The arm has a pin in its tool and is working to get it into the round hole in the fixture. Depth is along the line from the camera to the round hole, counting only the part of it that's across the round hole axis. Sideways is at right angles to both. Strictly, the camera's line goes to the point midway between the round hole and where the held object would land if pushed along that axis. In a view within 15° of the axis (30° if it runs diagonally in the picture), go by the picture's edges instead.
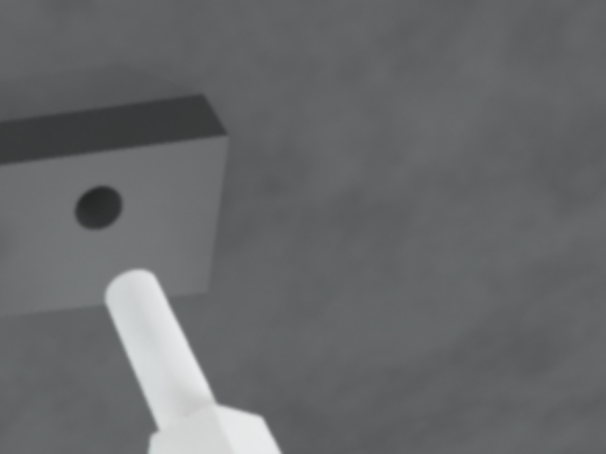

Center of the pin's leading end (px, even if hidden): (130, 290)
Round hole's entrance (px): (98, 208)
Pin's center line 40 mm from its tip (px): (189, 420)
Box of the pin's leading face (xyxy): [107, 271, 153, 308]
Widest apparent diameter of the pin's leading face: 48 px
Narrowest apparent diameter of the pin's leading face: 34 px
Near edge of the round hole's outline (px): (91, 188)
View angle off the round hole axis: 31°
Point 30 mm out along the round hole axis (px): (121, 275)
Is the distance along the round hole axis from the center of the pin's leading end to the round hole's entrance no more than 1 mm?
No
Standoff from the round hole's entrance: 38.7 mm
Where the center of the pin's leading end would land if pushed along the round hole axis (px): (99, 202)
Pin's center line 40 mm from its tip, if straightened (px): (172, 410)
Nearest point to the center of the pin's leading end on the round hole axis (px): (129, 296)
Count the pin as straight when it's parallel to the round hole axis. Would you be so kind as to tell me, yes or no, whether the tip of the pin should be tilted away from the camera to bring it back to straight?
Yes
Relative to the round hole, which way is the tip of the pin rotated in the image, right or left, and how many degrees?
Left, 3 degrees
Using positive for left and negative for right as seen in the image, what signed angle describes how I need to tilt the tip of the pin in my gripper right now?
-3°
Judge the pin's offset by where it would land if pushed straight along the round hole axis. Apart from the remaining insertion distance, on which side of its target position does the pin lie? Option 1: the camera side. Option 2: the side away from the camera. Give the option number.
1
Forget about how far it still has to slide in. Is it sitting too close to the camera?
Yes
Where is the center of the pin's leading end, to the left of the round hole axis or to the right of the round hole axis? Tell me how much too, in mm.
Right, 0.7 mm
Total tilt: 7°
